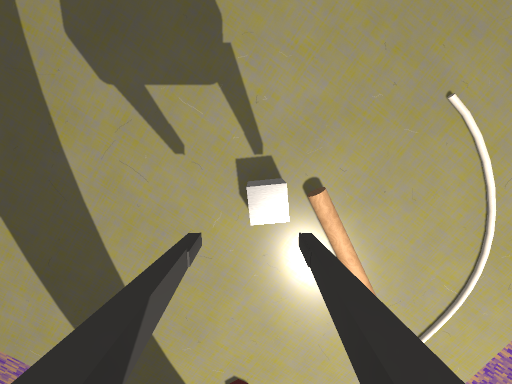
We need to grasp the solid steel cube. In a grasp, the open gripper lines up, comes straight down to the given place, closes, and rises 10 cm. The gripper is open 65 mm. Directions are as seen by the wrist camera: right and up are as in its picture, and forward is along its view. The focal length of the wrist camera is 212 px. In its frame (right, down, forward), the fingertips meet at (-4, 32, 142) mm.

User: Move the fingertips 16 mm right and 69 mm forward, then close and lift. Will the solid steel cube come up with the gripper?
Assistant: No.

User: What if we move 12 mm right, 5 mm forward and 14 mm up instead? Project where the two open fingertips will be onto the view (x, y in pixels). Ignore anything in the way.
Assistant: (220, 217) and (314, 217)

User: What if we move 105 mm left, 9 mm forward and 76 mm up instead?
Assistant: (58, 130) and (148, 130)

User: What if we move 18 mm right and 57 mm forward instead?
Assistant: (235, 225) and (304, 225)

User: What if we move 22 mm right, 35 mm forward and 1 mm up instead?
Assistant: (239, 228) and (316, 228)

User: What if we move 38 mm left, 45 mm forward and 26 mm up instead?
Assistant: (171, 198) and (245, 198)

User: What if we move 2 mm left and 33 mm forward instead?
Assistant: (210, 230) and (288, 230)

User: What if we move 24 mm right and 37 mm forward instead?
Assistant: (241, 229) and (317, 229)
